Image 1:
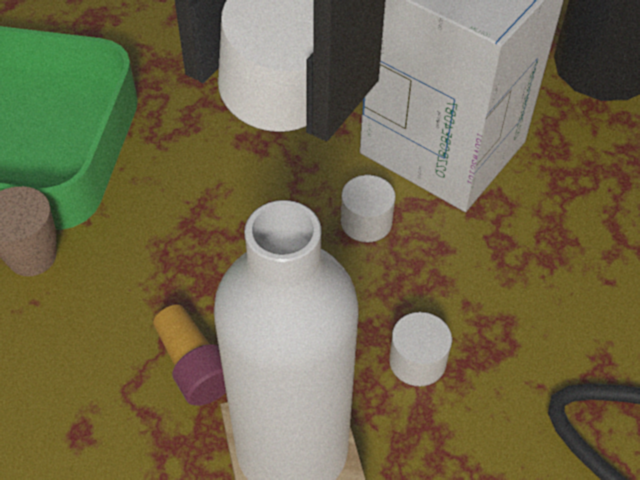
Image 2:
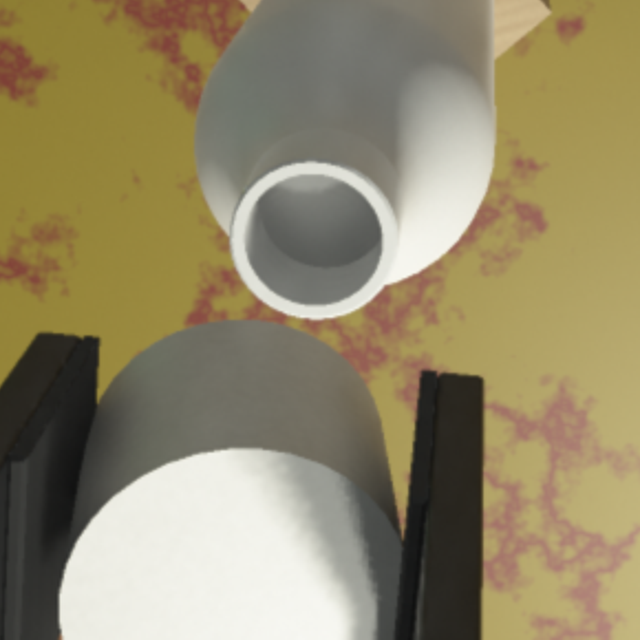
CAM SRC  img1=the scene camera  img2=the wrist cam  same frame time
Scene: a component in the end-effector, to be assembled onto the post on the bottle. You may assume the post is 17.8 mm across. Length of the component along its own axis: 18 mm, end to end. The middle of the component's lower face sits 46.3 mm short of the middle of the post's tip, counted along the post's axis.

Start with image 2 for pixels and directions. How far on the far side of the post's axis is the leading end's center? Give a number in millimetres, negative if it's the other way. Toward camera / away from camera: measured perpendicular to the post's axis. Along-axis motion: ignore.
-0.4
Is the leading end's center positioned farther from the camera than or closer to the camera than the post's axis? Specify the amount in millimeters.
closer, 0.4 mm
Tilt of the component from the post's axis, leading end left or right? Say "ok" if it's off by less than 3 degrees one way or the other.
left
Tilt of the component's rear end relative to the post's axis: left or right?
right
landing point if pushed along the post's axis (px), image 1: [281, 226]
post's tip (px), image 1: [282, 229]
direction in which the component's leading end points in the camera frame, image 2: [-0.13, -0.26, 0.96]
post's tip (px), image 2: [313, 240]
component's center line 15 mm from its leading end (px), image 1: [282, 33]
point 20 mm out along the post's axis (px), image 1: [280, 174]
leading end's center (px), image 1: [275, 85]
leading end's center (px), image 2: [236, 452]
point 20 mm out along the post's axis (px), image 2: [288, 318]
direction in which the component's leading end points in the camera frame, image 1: [-0.13, 0.48, 0.87]
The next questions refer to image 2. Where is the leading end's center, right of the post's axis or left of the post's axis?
left
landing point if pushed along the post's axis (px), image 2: [307, 235]
